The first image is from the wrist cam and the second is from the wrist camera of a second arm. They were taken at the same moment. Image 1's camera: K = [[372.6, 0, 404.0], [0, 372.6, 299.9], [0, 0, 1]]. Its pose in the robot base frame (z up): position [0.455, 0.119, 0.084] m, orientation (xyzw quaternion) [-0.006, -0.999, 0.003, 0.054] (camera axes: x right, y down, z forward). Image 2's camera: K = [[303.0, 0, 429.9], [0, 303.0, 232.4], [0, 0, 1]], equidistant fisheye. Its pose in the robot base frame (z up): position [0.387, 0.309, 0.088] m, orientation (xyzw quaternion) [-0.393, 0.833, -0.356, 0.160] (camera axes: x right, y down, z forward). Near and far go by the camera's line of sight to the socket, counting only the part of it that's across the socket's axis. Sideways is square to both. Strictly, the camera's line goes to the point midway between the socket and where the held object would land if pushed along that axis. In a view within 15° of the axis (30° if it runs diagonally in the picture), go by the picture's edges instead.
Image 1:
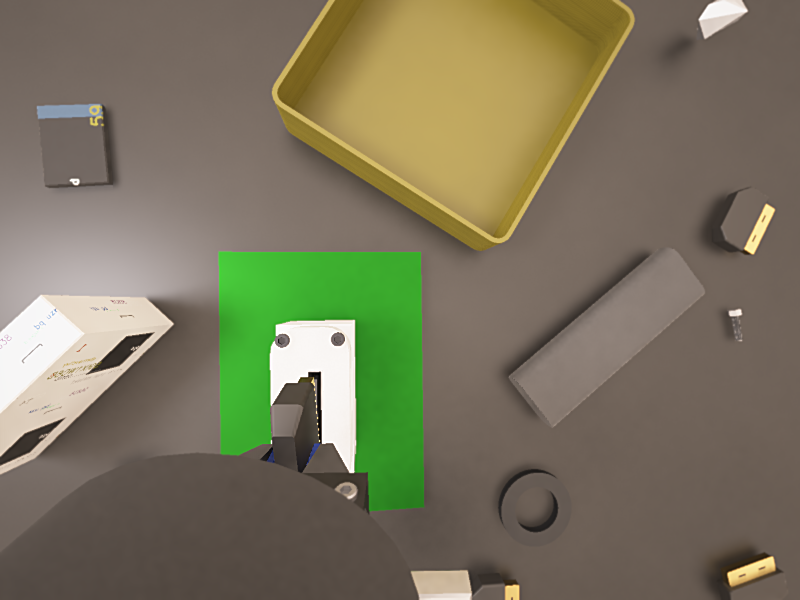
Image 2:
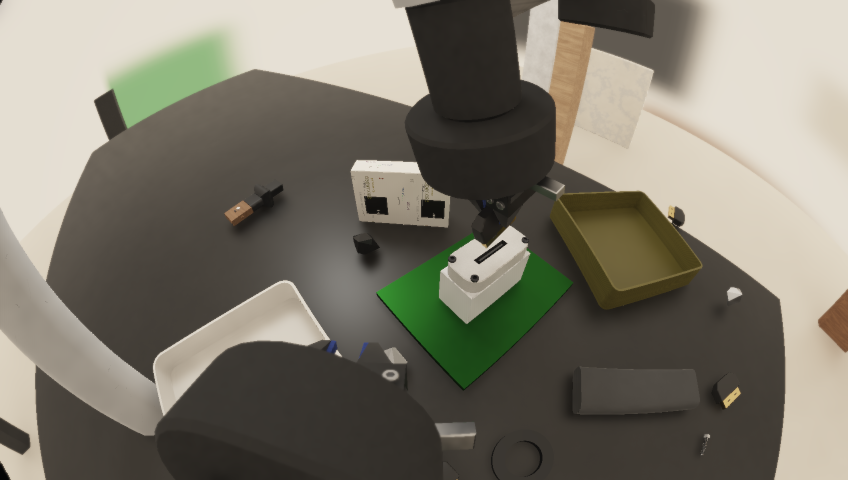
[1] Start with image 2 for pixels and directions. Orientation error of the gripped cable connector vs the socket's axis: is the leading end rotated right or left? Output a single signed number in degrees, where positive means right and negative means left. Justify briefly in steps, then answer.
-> Leading end at [499, 231]
10 mm back along its center line: [497, 223]
If it were straight, that would be at [501, 221]
The difference has a component of 3.5 px left
At about 1.36 px/mm, that's 3.5 / 1.36 = 2.6 mm
Its rear end leans asin(2.6 / 10) = 15° that way, so its leading end points right
Answer: 15

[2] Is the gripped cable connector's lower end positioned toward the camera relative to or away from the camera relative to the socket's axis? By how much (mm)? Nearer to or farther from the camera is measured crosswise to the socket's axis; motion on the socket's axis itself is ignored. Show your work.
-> Image 2: leading end at [499, 231], socket at [491, 251]
Image 1: leading end at [310, 416], socket at [315, 410]
Let g be the gap along the axis, d the offset away from image 2's camera, and s the offset to the right in image 2
s ≈ 2.7 mm
In image 2 it looks 16.0 mm out along the axis: 0.69 g + 0.72 d - 0.01 s = 16.0
In image 1 it looks -0.7 mm across the axis (right is positive): -0.84 d + 0.54 s = -0.7
Solving: g = 20.5 mm, d = 2.6 mm
Answer: 2.6 mm away

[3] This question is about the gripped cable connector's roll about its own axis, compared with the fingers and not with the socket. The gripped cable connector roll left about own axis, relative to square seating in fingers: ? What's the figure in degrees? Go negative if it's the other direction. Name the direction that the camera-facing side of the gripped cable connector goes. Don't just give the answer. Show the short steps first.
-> Across its leading end, its midline runs from [484, 246] to [513, 217]
Square in the fingers, that would run from [484, 246] to [513, 217]
So it's rolled about 0°
Answer: 0

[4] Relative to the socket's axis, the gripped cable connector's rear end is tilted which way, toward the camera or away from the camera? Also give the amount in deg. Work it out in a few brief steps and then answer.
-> Leading end at [499, 231]
10 mm back along its center line: [497, 223]
If it were straight, that would be at [501, 221]
The difference has a component of 1.7 px toward the camera
At about 0.89 px/mm, that's 1.7 / 0.89 = 1.9 mm
Its rear end leans asin(1.9 / 10) = 11° that way, so its leading end points away from the camera
Answer: 11° toward

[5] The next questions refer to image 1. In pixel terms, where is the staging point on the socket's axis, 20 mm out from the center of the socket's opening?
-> [308, 425]

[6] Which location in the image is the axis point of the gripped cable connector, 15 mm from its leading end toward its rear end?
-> [300, 441]

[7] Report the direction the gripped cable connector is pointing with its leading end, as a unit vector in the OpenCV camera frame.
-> [0.01, -0.29, 0.96]

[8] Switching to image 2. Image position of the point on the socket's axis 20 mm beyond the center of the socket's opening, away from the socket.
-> [495, 233]

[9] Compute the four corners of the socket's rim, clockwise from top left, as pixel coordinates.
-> [473, 260], [502, 239], [507, 243], [478, 264]

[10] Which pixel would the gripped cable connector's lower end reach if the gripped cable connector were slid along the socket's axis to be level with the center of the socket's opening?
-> [495, 250]

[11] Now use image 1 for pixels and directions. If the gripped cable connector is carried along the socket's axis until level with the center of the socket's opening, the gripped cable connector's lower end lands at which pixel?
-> [317, 402]
